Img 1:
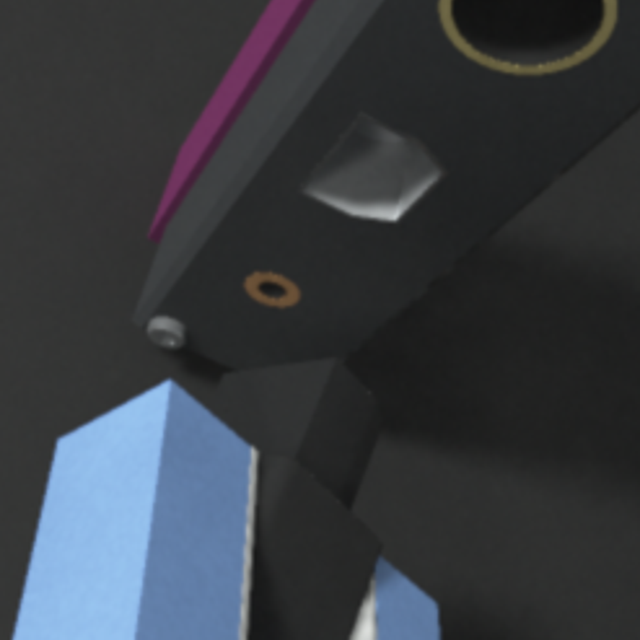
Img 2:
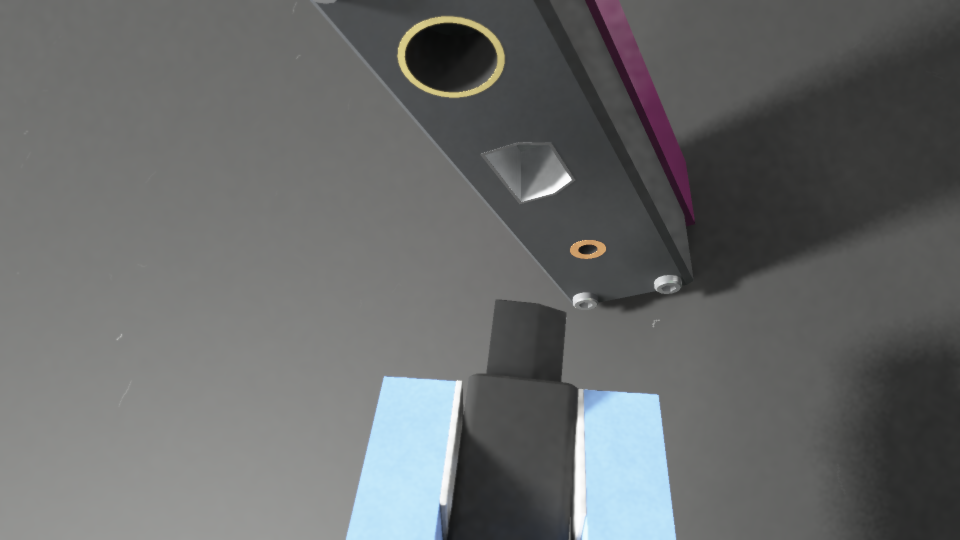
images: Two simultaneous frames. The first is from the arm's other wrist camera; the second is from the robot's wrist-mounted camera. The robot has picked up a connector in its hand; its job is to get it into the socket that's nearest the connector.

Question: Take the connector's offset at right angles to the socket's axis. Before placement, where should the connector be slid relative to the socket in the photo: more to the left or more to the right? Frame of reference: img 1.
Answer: It should be slid more to the right.

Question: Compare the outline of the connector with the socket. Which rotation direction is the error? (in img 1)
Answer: Clockwise

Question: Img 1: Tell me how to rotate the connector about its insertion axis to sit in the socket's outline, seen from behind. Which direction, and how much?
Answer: Counterclockwise, 25.8 degrees

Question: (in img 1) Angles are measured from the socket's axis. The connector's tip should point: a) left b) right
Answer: a

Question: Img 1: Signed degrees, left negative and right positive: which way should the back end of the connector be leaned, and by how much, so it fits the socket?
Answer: +7.5°
